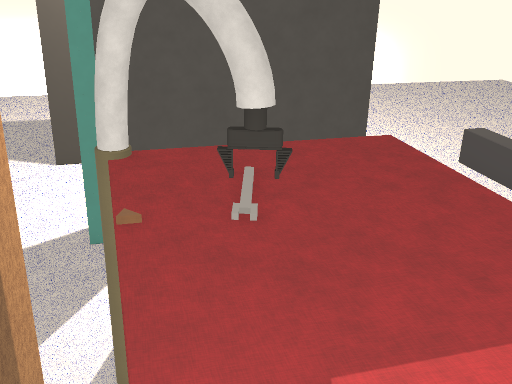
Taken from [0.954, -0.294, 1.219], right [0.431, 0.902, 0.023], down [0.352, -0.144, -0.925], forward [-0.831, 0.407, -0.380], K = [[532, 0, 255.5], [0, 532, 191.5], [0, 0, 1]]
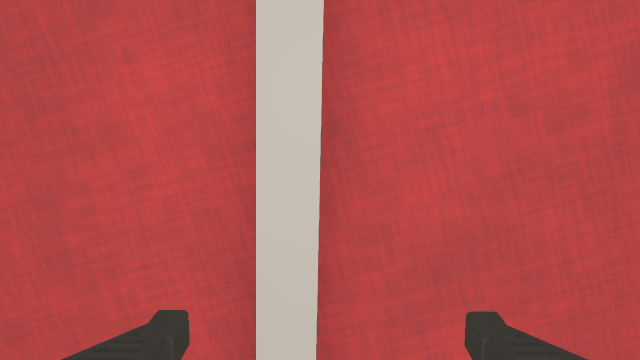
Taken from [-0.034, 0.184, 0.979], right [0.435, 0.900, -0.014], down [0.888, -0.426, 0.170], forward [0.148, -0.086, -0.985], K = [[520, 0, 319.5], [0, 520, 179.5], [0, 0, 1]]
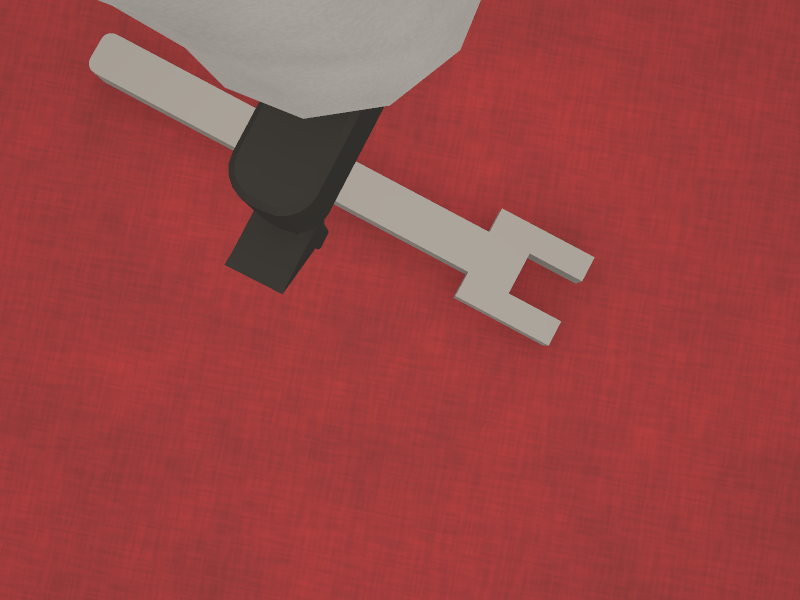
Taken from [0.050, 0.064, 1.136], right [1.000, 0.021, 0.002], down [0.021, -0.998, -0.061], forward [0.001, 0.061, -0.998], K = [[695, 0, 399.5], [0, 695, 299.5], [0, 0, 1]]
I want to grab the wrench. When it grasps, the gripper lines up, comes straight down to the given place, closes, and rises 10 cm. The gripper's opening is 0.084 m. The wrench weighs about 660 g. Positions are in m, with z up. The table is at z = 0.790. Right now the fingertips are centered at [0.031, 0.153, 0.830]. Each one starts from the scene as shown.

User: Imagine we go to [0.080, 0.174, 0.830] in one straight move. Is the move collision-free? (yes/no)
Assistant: yes

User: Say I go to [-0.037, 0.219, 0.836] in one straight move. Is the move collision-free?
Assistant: Yes

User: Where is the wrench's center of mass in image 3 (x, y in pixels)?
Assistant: [354, 188]

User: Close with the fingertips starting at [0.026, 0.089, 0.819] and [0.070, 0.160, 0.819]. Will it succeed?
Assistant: No

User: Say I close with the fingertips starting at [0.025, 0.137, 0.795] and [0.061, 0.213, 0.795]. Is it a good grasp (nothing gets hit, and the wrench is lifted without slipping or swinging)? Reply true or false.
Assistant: false

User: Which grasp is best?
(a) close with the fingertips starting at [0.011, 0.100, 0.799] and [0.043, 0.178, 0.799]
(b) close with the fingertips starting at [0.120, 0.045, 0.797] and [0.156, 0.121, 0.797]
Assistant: (a)

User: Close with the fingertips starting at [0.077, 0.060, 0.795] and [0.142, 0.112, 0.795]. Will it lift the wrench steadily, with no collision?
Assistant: No

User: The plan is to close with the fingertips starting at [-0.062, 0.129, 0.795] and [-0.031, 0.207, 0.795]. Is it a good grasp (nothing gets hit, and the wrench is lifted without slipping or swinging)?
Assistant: No.

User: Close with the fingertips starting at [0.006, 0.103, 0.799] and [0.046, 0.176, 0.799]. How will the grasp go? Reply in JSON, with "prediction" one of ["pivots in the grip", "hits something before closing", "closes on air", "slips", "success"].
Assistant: {"prediction": "success"}
